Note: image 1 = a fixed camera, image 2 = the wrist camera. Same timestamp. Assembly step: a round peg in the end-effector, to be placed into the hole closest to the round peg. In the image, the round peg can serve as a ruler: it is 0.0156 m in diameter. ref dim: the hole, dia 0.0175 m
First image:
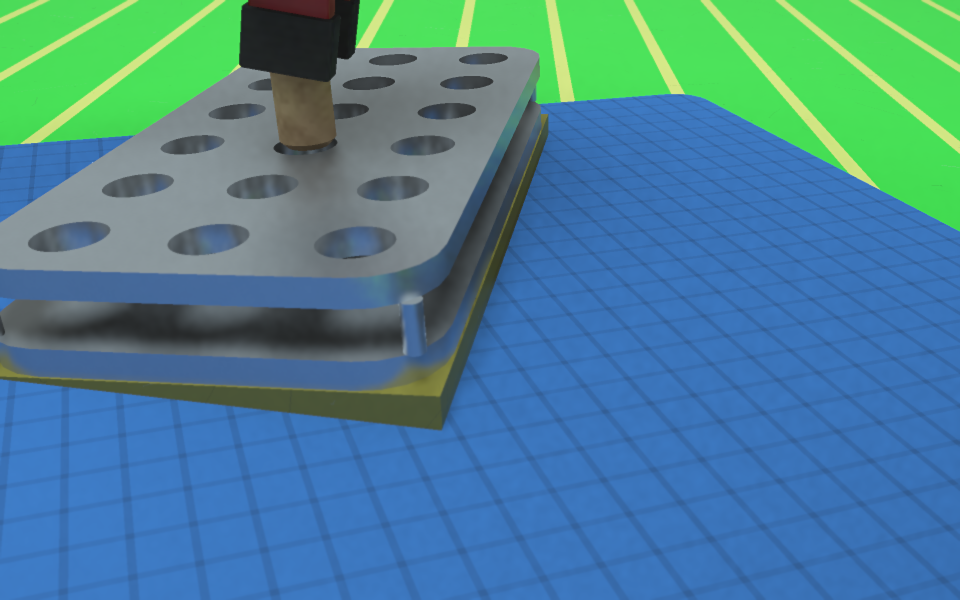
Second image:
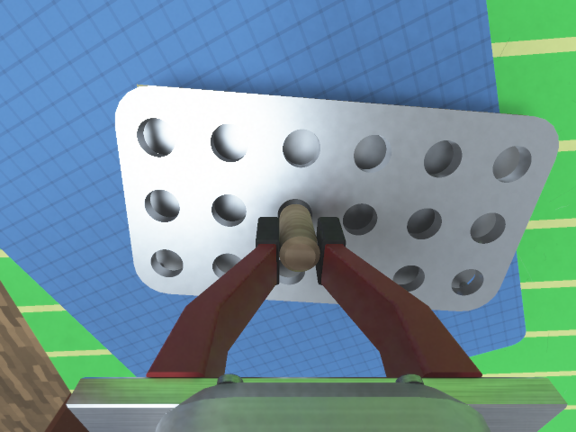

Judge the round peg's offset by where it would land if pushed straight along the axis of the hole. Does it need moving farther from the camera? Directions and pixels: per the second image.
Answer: No.
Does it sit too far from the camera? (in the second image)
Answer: Yes.
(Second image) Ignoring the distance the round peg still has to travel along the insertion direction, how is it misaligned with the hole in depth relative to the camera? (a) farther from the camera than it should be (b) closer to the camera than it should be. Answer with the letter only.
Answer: a
